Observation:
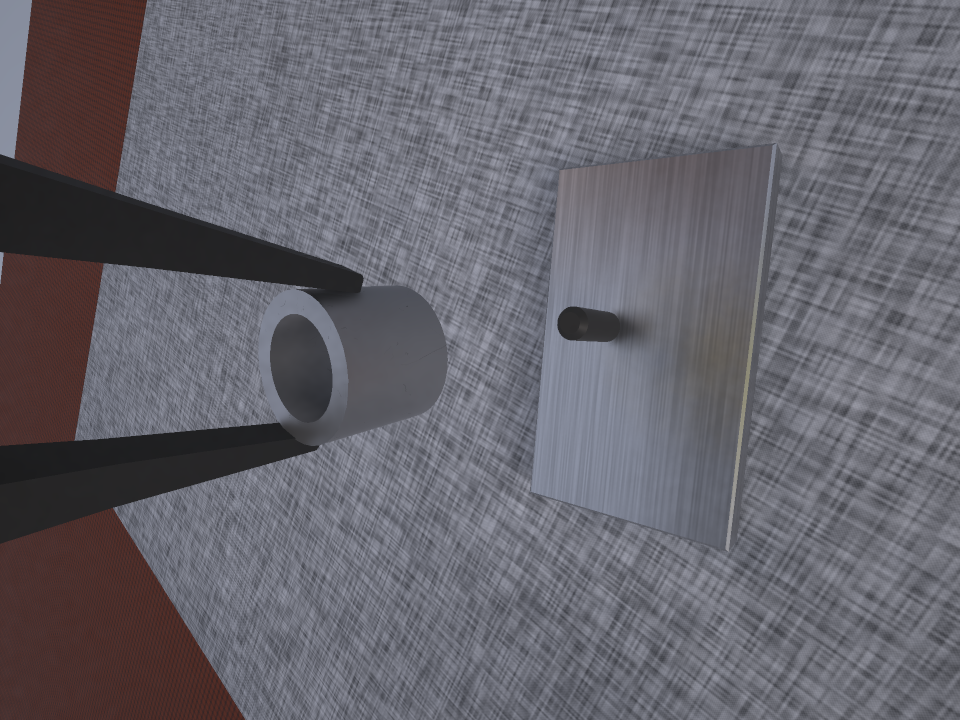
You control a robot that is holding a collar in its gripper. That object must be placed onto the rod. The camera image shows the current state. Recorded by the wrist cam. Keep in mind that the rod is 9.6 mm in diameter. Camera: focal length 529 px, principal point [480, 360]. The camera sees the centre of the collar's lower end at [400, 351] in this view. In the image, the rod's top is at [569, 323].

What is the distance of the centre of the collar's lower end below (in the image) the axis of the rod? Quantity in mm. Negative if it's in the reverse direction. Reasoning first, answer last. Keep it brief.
Leading end at [400, 351], rod at [569, 323]
Gap along the axis ≈ 61.3 mm
Pushed straight on, it lands at [554, 352]
Its miss has a component of 30.2 px down in the image
Scale that way ≈ 3.57 px/mm
Offset = 30.2 / 3.57 = 8.5 mm
Answer: 8.5
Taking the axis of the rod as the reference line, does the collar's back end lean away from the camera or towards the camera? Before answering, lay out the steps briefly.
If it were straight, the collar would be seen about 45° from end-on
It's seen about 49° from end-on
Its back end leans 49 - 45 = 4° away from the camera, so its leading end points towards the camera
Answer: away
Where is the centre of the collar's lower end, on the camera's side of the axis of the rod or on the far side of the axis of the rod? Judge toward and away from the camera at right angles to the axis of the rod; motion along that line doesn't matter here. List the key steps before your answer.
Leading end at [400, 351], rod at [569, 323]
Gap along the axis ≈ 61.3 mm
Pushed straight on, it lands at [554, 352]
Its miss has a component of 13.3 px away from the camera
Scale that way ≈ 3.2 px/mm
Offset = 13.3 / 3.2 = 4.2 mm
Answer: far side
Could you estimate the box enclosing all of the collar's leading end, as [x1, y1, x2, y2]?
[358, 285, 448, 416]
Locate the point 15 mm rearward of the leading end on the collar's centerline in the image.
[333, 363]
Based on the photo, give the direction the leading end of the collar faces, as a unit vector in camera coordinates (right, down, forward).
[0.63, -0.14, 0.76]
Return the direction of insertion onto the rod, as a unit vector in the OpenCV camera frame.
[0.59, -0.01, 0.81]
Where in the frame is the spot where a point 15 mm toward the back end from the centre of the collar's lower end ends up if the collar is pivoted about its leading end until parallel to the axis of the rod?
[336, 351]
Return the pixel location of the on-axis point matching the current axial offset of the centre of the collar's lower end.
[418, 307]
